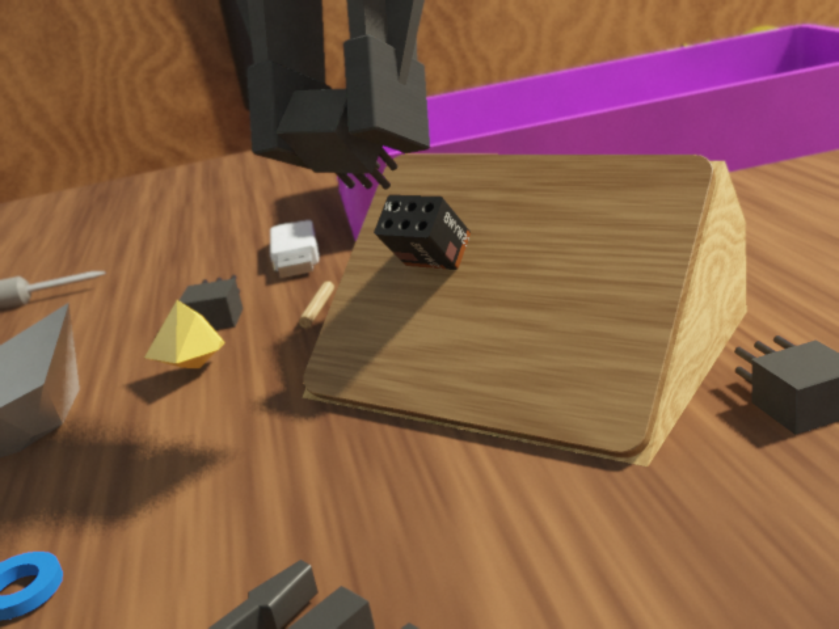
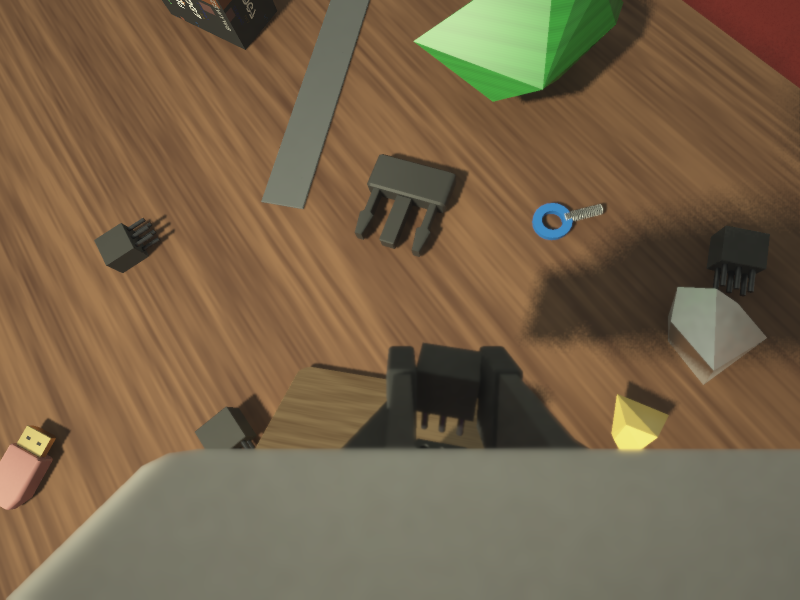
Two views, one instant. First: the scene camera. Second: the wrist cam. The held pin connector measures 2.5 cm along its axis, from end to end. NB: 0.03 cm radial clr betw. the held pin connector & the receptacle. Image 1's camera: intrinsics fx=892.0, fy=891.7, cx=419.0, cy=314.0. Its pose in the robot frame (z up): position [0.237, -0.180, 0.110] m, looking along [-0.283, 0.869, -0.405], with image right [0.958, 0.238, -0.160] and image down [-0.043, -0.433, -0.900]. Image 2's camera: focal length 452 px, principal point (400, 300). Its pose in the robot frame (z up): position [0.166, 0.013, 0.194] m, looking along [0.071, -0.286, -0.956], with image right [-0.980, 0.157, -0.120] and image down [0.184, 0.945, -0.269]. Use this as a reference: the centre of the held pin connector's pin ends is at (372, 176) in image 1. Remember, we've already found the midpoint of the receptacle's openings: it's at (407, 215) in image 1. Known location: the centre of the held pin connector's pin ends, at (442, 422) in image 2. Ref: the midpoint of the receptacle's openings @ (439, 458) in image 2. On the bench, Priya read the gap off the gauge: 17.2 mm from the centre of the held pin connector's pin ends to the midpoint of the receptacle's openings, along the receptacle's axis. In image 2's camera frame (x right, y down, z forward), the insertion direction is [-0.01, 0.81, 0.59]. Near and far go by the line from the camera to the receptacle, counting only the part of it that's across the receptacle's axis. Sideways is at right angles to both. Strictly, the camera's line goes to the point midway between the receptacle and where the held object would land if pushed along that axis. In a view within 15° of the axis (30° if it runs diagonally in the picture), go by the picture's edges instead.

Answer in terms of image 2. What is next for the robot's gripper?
It's lined up and straight, so slide it straight in.
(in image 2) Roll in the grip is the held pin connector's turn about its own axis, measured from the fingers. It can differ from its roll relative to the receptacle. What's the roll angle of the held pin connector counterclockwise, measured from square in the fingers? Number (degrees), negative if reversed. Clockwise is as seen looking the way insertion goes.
-12
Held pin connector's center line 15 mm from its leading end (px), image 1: (338, 137)
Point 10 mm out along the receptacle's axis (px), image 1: (388, 193)
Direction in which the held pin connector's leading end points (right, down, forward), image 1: [0.46, 0.44, 0.77]
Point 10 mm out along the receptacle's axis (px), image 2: (441, 438)
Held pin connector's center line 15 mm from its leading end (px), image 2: (447, 387)
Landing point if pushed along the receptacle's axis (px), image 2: (439, 458)
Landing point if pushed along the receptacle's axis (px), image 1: (407, 215)
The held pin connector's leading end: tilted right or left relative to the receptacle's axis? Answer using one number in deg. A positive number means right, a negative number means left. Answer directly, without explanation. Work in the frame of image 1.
0
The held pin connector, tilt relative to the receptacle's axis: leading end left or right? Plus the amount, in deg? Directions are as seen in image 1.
0°
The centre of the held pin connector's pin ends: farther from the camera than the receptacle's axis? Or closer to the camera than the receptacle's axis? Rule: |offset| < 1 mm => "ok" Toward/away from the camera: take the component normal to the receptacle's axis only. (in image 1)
ok
